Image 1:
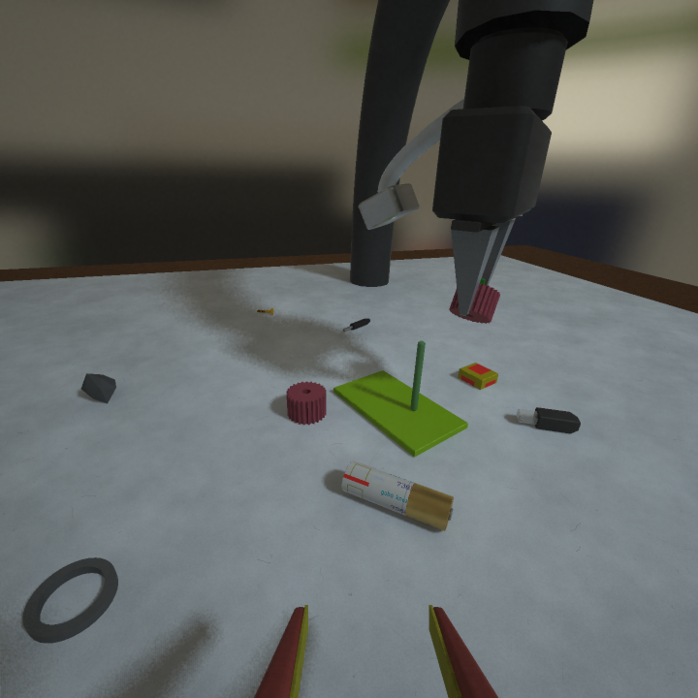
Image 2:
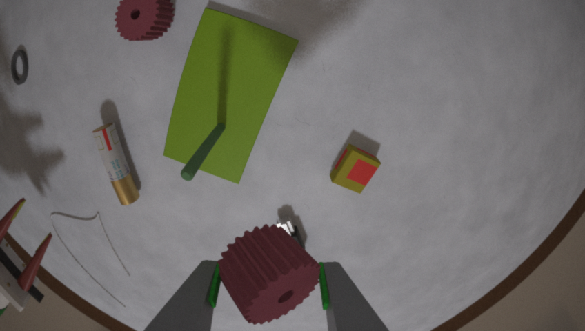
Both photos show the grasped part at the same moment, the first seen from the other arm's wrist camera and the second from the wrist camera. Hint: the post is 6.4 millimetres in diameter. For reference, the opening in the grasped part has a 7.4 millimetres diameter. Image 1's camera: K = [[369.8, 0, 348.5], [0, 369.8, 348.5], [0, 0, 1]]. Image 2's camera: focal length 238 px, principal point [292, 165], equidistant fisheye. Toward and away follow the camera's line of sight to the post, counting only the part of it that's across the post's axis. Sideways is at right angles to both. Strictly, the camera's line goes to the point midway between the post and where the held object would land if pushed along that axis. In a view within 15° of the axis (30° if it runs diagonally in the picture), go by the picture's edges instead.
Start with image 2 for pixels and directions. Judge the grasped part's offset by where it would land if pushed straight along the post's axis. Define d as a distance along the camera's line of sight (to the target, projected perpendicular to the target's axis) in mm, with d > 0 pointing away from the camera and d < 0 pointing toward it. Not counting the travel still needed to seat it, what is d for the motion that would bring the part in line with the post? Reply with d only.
-13.6
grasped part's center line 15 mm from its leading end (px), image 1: [475, 299]
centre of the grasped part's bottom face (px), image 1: [469, 315]
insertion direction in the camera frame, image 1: [-0.02, 0.90, 0.43]

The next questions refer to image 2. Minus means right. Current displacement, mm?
-39.7 mm

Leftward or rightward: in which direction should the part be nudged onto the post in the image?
Leftward
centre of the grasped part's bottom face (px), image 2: [254, 256]
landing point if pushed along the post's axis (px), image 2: [258, 226]
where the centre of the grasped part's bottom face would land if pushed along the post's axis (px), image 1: [466, 336]
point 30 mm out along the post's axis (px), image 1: [425, 307]
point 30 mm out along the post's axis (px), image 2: [158, 219]

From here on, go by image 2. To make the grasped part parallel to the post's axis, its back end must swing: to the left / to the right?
left

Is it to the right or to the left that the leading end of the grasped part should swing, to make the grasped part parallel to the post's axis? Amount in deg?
32 degrees right
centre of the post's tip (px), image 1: [421, 341]
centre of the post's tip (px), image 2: [186, 176]
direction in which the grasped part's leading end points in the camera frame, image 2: [-0.59, -0.42, 0.69]

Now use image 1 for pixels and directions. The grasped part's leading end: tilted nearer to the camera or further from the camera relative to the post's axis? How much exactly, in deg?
33 degrees nearer

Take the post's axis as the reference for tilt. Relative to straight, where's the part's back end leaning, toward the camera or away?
It's leaning away from the camera.
